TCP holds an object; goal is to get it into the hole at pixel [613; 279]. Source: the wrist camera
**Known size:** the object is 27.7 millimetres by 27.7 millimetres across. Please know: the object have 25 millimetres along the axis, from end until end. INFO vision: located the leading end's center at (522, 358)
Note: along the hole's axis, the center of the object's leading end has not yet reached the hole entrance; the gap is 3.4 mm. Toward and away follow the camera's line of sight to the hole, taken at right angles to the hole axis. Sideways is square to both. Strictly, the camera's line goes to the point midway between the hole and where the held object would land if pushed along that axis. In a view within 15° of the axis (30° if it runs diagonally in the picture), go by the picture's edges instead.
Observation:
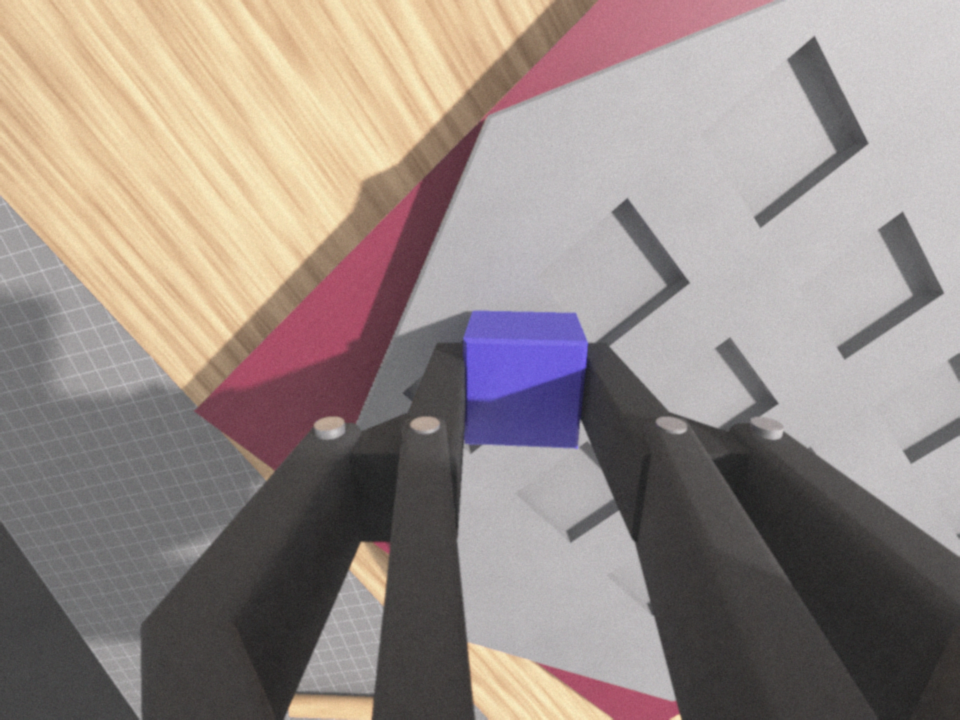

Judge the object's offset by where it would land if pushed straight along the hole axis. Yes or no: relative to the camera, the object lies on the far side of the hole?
Yes
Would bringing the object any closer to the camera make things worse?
No
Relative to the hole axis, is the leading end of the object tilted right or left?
right
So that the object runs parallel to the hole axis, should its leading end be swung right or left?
left
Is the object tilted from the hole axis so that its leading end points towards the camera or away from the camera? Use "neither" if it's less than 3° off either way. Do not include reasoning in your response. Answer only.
away
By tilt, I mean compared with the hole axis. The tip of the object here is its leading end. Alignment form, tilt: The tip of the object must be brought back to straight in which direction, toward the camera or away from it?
The tip must be brought back 5° toward the camera.
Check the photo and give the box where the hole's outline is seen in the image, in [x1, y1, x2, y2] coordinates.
[536, 197, 690, 352]
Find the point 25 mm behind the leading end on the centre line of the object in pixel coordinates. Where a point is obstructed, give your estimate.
(522, 396)
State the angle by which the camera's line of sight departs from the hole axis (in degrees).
22°
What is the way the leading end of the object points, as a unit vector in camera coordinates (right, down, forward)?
[0.08, -0.36, 0.93]
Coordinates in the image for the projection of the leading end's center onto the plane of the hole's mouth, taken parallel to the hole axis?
(520, 353)
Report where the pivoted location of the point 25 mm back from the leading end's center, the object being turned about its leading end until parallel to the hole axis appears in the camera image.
(534, 401)
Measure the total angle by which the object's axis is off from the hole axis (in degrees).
7°
